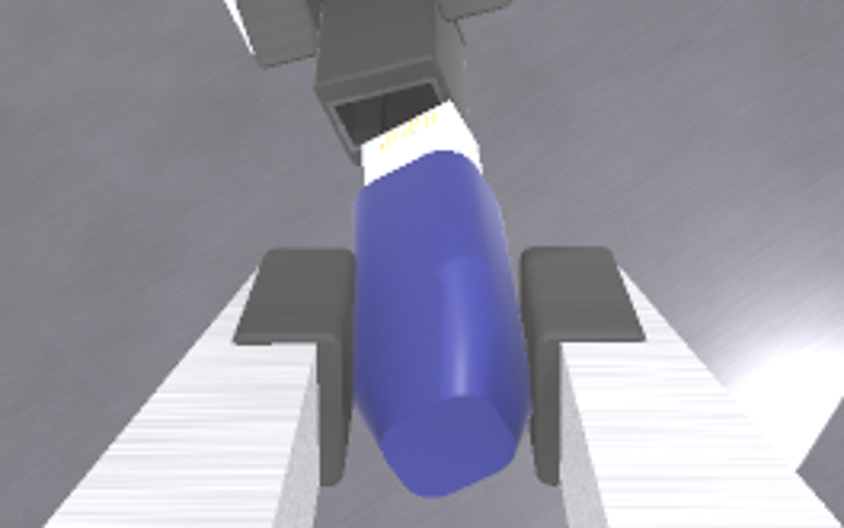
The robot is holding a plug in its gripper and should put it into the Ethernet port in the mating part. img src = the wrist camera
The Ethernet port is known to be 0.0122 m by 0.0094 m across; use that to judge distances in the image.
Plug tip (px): (420, 143)
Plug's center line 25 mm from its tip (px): (431, 260)
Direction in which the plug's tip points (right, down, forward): [-0.04, -0.42, 0.91]
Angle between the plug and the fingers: 14°
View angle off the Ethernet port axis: 43°
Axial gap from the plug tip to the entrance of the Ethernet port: 4.3 mm
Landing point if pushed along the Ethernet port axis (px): (420, 118)
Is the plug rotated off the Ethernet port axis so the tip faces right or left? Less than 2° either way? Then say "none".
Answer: Left
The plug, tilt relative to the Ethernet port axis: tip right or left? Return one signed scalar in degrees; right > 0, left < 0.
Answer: -2
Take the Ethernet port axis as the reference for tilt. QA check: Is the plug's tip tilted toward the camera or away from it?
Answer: The tip is tilted 16° away from the camera.
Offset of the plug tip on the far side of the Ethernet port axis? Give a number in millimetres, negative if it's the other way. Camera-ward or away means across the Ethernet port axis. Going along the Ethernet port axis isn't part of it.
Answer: 0.4
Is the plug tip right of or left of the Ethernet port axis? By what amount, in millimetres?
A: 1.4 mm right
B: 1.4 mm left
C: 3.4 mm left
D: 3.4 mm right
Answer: D
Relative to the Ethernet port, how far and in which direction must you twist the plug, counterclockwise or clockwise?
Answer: Twist it 10° clockwise.
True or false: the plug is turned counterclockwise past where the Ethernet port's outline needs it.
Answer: True
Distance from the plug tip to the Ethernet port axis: 3.4 mm
